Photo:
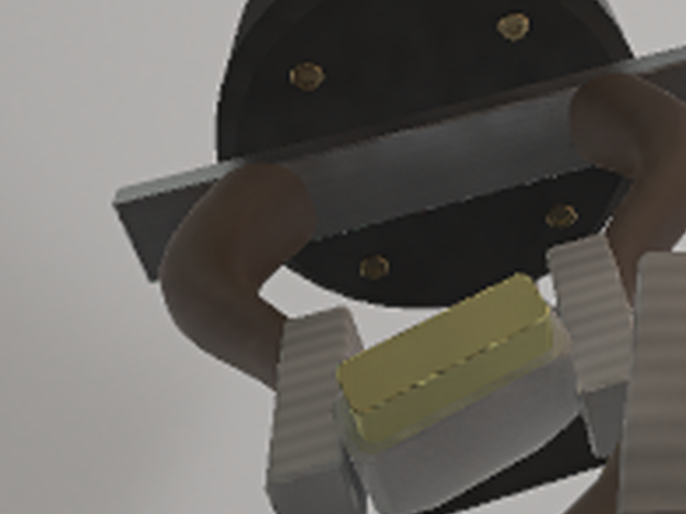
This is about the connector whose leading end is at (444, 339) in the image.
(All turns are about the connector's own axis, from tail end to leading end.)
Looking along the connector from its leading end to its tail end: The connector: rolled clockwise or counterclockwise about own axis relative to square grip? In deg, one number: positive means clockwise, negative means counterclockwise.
-16

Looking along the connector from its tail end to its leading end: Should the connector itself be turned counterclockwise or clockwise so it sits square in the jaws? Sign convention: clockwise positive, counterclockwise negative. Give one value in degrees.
-16

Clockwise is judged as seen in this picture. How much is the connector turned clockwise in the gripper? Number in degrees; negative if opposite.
-16

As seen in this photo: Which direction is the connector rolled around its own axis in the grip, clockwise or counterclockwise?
Counterclockwise
